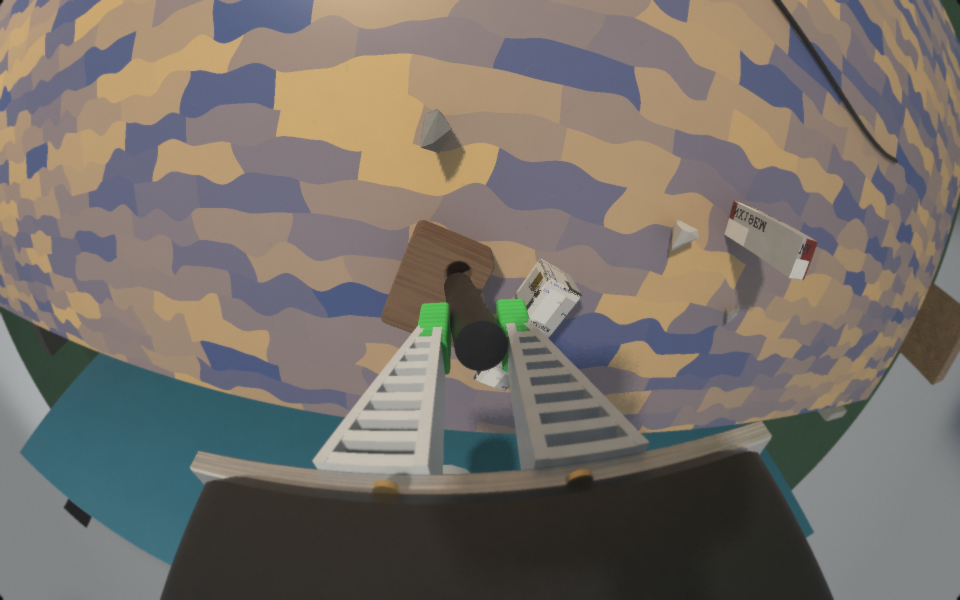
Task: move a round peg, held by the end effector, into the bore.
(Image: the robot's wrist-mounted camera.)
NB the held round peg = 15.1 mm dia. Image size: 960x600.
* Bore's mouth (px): [458, 274]
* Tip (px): [458, 286]
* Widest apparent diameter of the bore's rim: 25 px
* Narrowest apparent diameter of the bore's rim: 23 px
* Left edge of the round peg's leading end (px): [443, 286]
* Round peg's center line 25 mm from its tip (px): [462, 297]
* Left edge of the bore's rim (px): [446, 273]
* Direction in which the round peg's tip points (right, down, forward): [-0.13, -0.22, 0.97]
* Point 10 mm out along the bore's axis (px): [458, 281]
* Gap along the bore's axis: 27.0 mm
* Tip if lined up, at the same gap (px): [458, 296]
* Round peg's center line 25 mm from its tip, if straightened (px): [457, 312]
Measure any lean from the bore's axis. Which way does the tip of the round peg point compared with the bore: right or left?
Left
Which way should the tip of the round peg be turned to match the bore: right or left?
Right
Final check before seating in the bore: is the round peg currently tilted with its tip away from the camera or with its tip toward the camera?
It is tilted with its tip 17° away from the camera.
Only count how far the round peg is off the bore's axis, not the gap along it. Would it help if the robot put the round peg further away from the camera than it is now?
Yes
